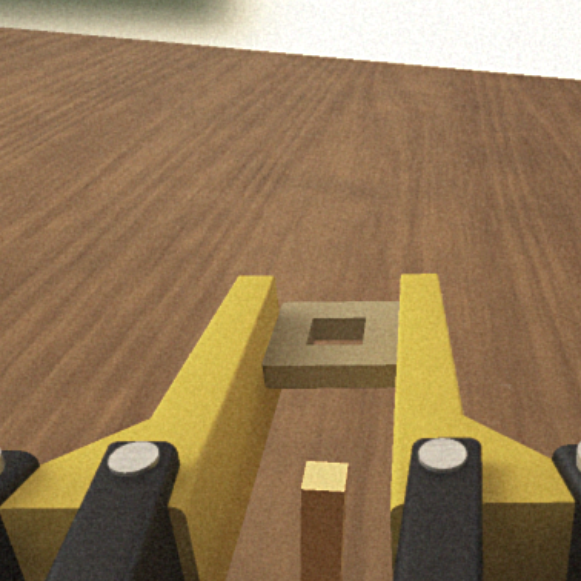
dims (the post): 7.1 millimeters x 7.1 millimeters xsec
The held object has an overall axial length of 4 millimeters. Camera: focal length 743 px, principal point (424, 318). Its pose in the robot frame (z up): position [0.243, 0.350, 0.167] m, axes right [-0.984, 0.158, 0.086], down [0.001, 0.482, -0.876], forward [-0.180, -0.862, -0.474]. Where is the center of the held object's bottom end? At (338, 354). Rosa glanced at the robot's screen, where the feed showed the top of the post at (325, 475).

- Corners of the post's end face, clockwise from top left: (306, 460), (348, 463), (344, 491), (301, 489)
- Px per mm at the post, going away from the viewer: 4.0
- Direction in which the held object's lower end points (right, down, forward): [0.01, 0.88, 0.48]
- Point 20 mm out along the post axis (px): (328, 376)
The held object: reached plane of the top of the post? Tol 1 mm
No
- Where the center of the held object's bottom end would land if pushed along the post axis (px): (334, 479)
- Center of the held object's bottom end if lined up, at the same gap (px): (328, 351)
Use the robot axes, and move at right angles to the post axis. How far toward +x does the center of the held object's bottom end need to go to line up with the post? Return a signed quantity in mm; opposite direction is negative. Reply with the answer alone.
1.4
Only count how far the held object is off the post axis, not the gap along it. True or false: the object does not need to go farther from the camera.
False
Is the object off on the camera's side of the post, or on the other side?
the camera's side
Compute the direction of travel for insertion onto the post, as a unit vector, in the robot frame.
[0.00, 0.00, -1.00]
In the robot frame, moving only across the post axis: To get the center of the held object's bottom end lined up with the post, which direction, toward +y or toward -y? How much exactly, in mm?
0.9 mm -y
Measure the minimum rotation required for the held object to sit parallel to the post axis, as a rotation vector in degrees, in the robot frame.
[-1, -5, 0]
